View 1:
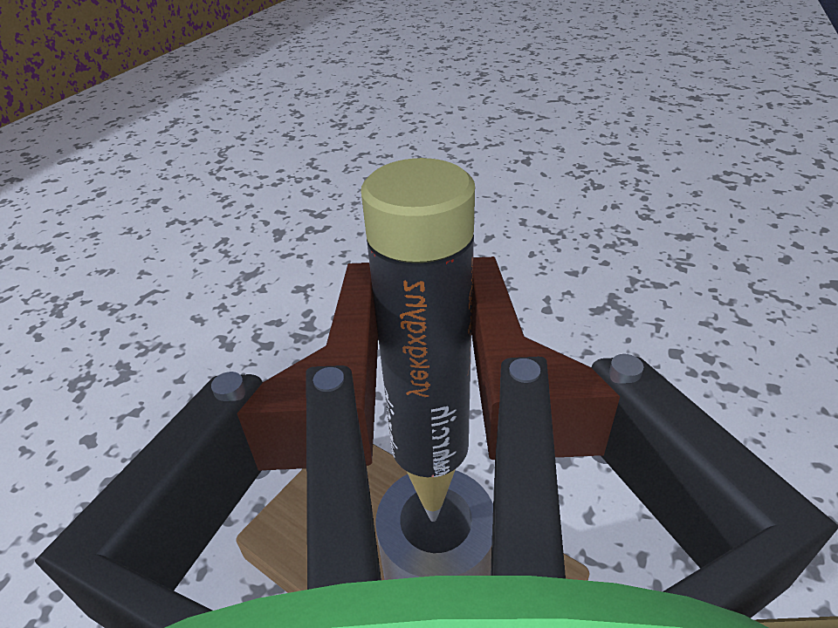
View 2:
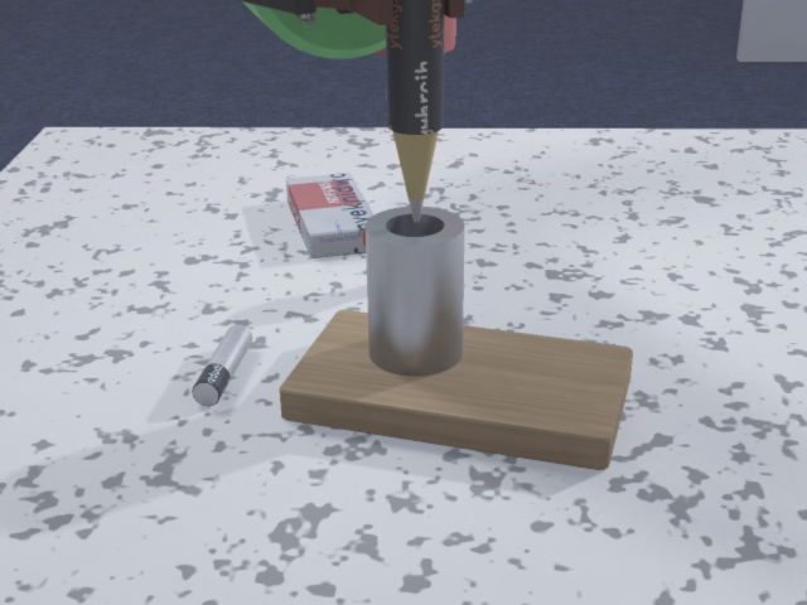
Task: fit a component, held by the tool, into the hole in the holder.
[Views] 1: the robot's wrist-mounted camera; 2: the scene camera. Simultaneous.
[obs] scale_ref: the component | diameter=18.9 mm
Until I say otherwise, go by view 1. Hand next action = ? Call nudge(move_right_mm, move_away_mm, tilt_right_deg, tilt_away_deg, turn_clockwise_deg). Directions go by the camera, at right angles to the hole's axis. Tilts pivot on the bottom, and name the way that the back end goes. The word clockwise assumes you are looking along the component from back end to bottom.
nudge(0.7, 0.6, 0, 0, 0)
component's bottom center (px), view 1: (433, 518)
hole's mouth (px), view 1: (435, 518)
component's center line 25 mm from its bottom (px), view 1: (430, 467)
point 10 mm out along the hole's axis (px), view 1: (435, 499)
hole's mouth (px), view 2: (414, 225)
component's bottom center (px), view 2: (416, 221)
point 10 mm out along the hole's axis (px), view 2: (414, 198)
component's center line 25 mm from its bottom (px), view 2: (415, 153)
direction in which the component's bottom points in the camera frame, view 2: [0.01, 0.89, 0.45]
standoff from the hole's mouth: 1 mm
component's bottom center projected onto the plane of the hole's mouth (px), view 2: (416, 224)
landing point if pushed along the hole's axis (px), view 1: (433, 520)
